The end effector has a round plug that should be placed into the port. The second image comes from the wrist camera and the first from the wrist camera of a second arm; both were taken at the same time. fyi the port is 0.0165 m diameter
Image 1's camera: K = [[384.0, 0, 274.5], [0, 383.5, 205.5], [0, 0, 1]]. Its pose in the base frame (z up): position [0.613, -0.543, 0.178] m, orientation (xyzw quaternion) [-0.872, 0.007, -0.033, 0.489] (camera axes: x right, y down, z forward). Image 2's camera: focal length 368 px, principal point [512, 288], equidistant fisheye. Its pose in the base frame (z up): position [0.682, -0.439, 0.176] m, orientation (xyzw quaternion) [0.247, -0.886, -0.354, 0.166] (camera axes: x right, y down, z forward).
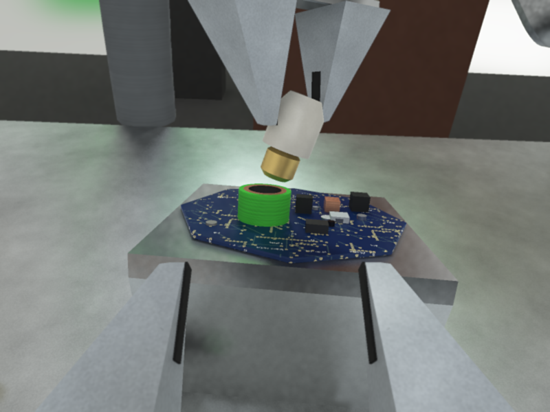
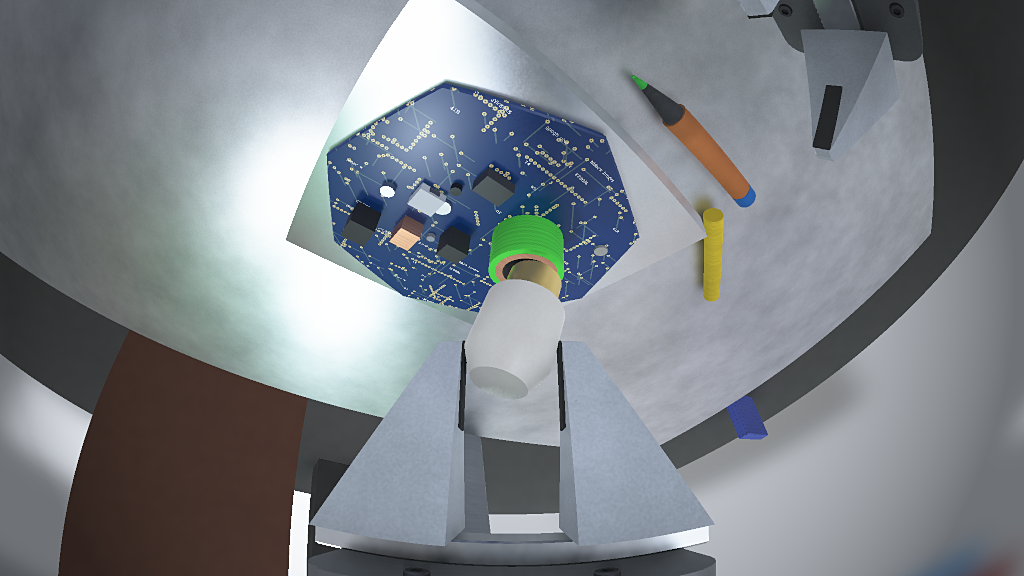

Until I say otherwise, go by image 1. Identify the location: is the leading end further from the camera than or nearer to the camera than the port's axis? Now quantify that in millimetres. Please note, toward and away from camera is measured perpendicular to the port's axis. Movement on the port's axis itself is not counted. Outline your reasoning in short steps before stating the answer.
Image 1: leading end at [274, 177], port at [265, 189]
Image 2: leading end at [537, 275], port at [526, 273]
Let g be the gap along the axis, d the offset away from image 1's camera, and s the offset to the right in image 1
s ≈ 4.3 mm
In image 1 it looks 5.7 mm out along the axis: 0.97 g + 0.23 d = 5.7
In image 2 it looks 3.3 mm across the axis (right is positive): -0.62 d - 0.78 s = 3.3
Solving: g = 8.4 mm, d = -10.7 mm
Answer: 10.7 mm nearer
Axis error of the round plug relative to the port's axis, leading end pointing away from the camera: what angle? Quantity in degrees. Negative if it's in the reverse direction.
0
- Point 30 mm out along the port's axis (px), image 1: [268, 128]
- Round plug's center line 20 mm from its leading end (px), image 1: [290, 136]
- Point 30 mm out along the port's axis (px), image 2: [522, 354]
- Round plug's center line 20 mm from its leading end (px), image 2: [519, 325]
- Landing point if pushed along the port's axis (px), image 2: [537, 253]
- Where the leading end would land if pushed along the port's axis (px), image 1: [273, 195]
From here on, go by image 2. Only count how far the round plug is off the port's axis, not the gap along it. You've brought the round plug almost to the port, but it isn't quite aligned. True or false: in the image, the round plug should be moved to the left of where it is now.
True
